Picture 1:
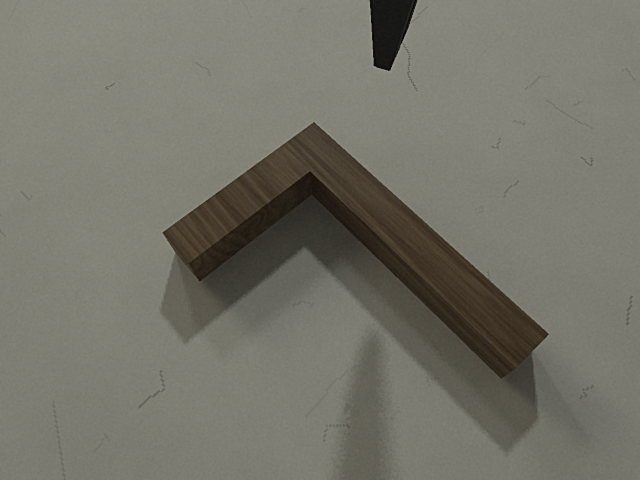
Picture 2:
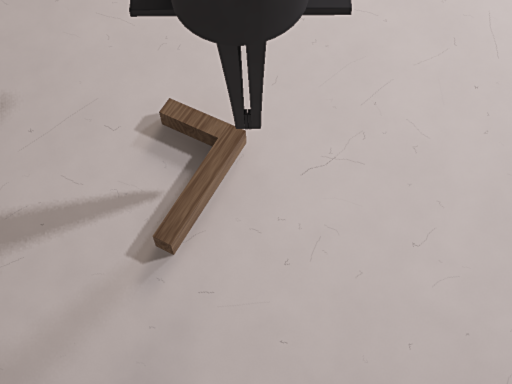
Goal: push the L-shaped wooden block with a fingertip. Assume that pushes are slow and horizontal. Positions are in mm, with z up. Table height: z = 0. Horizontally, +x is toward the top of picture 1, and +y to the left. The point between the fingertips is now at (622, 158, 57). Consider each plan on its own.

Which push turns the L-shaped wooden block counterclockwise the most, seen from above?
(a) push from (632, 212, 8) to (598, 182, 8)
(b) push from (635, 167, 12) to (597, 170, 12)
(b)

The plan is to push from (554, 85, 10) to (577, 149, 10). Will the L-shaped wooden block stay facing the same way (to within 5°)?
No.

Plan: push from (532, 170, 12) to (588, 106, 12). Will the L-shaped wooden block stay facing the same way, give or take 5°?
No.

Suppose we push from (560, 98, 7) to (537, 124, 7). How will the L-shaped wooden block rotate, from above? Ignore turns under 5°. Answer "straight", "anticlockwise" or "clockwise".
clockwise

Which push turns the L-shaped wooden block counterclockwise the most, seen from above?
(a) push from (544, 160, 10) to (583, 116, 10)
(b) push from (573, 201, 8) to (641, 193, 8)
(a)

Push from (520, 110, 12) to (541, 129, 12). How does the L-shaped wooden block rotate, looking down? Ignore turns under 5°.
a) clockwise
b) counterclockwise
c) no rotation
c
